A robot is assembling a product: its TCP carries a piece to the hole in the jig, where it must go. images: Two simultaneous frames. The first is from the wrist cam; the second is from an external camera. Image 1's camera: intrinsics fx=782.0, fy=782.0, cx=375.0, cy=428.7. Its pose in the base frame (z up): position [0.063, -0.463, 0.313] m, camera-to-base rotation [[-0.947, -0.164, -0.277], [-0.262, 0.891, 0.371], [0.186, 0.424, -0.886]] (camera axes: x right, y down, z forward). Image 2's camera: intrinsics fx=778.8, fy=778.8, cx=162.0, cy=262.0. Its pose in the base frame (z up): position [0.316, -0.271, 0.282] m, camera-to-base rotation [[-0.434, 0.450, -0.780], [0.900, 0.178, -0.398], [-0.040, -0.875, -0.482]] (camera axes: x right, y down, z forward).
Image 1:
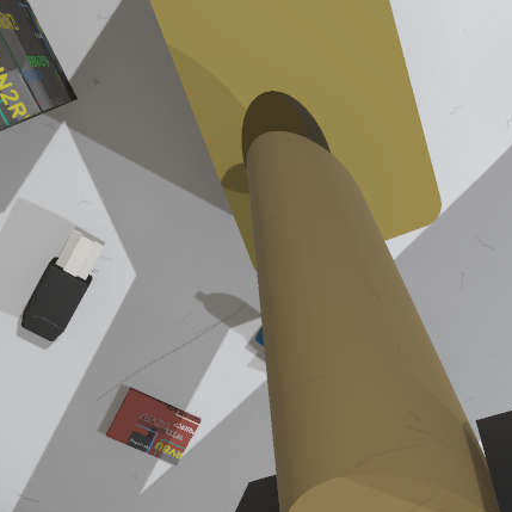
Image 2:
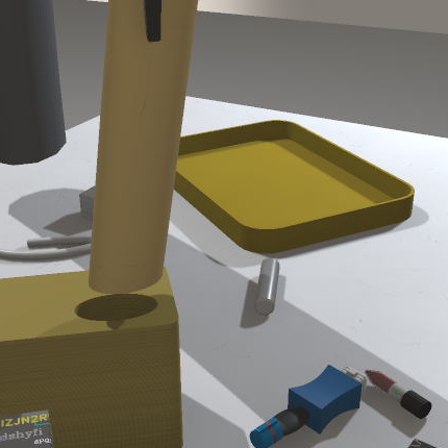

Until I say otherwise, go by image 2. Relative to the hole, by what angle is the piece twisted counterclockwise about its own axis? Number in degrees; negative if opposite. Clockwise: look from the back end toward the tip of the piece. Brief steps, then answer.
Across its tip, its midline runs from (90, 287) to (159, 268)
Matched to the hole, that would run from (85, 277) to (166, 279)
So it's rolled about 28° counterclockwise
Answer: 28
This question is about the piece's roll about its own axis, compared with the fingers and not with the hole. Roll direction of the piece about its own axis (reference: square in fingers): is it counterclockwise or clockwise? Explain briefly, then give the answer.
Across its tip, its midline runs from (90, 287) to (159, 268)
Square in the fingers, that would run from (85, 277) to (166, 278)
So it's rolled about 26° counterclockwise
Answer: counterclockwise
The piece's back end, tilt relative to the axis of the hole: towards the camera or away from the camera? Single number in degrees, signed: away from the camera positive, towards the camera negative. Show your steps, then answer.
If it were straight, the piece would be seen about 60° from end-on
It's seen about 57° from end-on
Its back end leans 60 - 57 = 3° towards the camera, so its tip points away from the camera
Answer: -3
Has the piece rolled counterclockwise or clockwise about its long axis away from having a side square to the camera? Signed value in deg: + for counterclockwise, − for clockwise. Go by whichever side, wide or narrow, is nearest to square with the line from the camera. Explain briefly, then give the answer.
Across its tip, its midline runs from (90, 287) to (159, 268)
Square to the camera, that would run from (85, 274) to (166, 282)
So it's rolled about 35° counterclockwise
Answer: 35
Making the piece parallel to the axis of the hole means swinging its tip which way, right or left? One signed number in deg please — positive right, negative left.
8
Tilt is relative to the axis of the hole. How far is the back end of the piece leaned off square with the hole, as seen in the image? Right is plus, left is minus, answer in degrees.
8°
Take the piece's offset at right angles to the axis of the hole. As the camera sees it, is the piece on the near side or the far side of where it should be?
the far side
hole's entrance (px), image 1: (290, 167)
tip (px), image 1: (309, 193)
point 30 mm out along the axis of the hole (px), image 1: (301, 182)
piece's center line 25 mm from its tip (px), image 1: (319, 225)
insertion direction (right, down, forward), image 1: [-0.19, -0.42, 0.89]
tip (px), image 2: (126, 278)
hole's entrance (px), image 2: (116, 306)
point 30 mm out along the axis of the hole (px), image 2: (111, 253)
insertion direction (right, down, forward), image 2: [0.04, 0.88, 0.48]
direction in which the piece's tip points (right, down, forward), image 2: [-0.11, 0.85, 0.52]
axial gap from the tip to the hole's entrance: 14.5 mm
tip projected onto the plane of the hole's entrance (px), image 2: (128, 303)
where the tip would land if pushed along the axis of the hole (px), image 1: (304, 185)
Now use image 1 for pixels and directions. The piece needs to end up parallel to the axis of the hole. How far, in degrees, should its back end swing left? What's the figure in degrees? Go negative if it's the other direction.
-1
